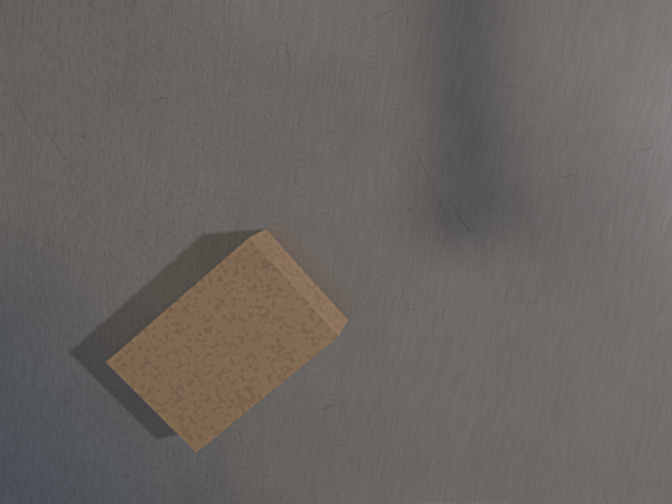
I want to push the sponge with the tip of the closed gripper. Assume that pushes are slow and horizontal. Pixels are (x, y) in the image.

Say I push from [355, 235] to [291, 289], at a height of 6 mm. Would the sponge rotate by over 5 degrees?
No
